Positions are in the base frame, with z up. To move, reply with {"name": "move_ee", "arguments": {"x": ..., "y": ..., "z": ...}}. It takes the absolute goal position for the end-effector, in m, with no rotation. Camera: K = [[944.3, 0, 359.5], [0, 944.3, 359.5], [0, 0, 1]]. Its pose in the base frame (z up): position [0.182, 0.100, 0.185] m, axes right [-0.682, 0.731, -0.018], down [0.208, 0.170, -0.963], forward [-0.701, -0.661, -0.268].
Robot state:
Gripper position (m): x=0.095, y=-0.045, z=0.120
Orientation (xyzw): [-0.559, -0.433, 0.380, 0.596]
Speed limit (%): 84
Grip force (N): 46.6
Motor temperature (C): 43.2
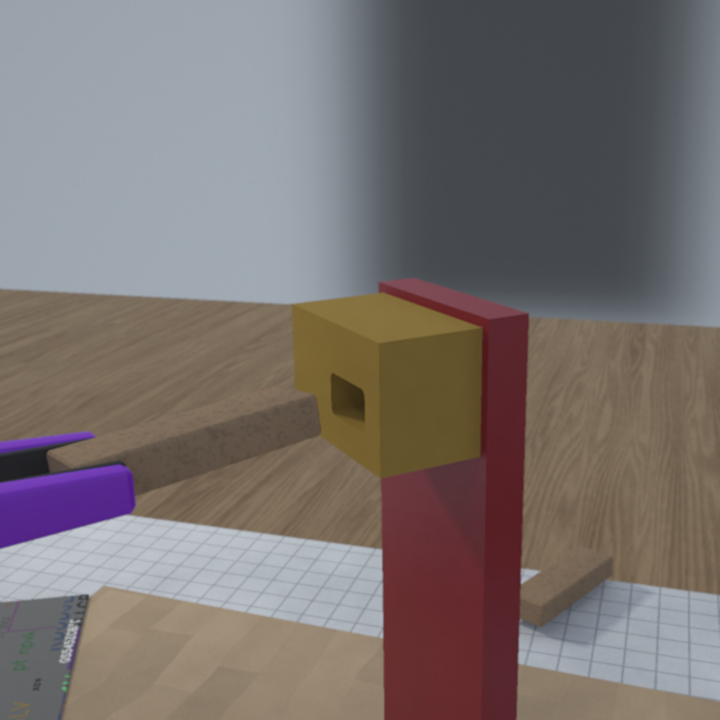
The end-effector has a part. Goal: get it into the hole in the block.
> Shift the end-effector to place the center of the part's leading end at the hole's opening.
{"name": "move_ee", "arguments": {"x": 0.084, "y": -0.041, "z": 0.120}}

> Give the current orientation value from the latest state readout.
[-0.559, -0.433, 0.380, 0.596]
